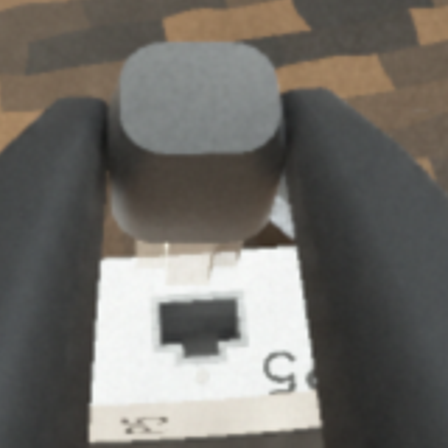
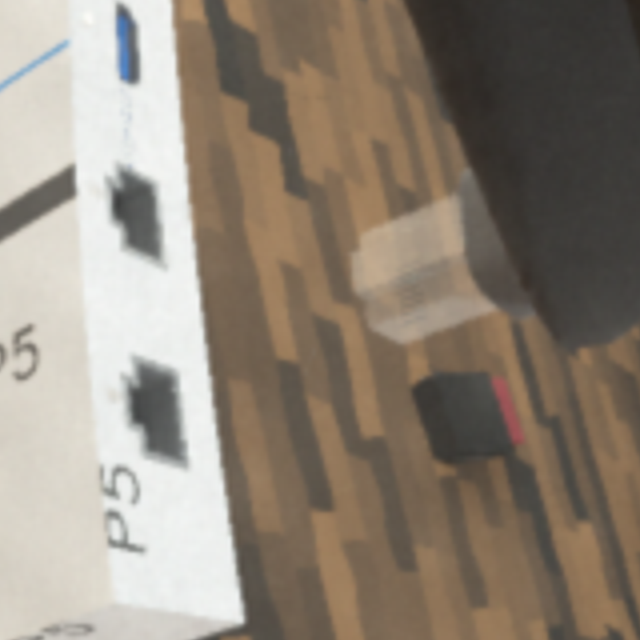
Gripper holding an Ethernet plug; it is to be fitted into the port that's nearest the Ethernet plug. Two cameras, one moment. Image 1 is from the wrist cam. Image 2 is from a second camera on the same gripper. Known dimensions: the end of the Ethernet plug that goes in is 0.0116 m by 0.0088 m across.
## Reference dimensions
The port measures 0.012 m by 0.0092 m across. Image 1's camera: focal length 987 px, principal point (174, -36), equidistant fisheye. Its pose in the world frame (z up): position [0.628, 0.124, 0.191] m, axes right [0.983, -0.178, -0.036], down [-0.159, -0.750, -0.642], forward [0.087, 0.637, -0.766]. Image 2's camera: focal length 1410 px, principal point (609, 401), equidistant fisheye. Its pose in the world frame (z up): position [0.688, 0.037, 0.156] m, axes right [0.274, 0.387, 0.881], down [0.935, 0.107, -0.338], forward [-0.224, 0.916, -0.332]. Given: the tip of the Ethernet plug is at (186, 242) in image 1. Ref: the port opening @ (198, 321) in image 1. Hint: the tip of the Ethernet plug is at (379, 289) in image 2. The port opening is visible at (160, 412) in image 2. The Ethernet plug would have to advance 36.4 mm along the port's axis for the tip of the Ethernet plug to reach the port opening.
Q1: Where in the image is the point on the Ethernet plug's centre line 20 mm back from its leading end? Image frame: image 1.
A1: (193, 163)

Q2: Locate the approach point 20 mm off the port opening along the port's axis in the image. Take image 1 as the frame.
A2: (196, 271)

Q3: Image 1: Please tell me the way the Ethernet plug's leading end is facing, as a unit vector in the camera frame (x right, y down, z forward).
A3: [-0.03, 0.63, 0.78]

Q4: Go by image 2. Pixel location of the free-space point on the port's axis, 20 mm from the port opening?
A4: (282, 356)

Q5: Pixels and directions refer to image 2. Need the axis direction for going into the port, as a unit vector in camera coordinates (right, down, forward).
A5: [-0.88, 0.34, 0.33]

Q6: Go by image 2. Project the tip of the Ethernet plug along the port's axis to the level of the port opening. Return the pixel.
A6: (144, 399)

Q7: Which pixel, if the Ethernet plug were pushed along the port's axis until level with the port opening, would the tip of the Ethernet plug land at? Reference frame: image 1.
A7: (192, 339)

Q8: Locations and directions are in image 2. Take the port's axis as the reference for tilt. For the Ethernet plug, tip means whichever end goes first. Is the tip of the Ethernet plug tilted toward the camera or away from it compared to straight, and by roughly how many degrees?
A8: Away from the camera, 2.7°

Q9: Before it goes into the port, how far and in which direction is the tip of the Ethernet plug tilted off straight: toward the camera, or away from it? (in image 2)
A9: 2.7° away from the camera

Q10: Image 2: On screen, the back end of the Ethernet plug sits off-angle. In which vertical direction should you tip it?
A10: Up

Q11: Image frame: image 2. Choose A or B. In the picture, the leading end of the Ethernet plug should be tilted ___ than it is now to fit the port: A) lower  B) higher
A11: A

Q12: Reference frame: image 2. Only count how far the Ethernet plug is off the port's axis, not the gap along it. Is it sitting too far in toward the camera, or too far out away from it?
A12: Too far in toward the camera
